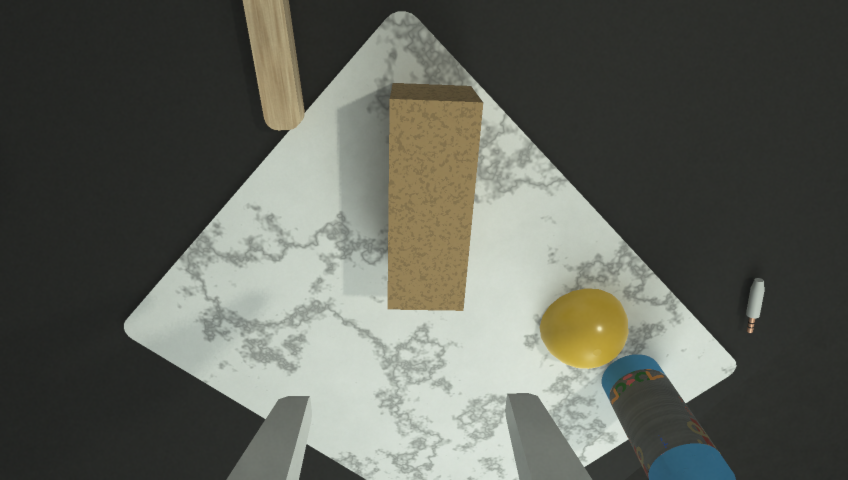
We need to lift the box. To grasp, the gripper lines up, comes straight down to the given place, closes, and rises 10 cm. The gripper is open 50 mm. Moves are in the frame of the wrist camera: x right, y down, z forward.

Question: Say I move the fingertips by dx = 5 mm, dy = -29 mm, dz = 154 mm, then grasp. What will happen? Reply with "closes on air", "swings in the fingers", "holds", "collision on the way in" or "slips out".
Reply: holds

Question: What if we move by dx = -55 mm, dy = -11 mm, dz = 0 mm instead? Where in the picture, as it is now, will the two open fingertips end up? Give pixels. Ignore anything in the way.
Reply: [96, 361] and [294, 359]

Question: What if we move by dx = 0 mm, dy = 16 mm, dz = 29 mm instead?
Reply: [332, 423] and [490, 420]

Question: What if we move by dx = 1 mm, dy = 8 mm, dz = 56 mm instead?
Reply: [348, 374] and [482, 372]

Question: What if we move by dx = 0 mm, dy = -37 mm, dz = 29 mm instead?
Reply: [332, 254] and [490, 253]

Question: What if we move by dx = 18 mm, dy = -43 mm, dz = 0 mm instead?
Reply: [381, 237] and [575, 237]

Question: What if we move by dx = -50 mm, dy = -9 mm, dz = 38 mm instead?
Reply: [189, 337] and [339, 336]
